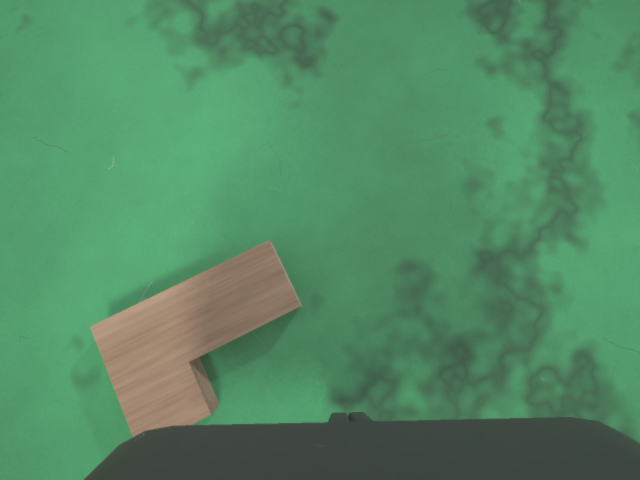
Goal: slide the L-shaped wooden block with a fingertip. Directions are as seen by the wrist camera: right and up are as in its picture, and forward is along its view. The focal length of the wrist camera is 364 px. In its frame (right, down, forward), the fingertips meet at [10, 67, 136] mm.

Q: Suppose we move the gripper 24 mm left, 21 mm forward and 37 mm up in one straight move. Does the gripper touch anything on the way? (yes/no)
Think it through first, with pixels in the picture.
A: Path of the gripper's tip: [347, 418] to [289, 309]
Height above the table: 7 mm to -8 mm
After 24 mm, a finger hits the table at [307, 366].
Answer: yes
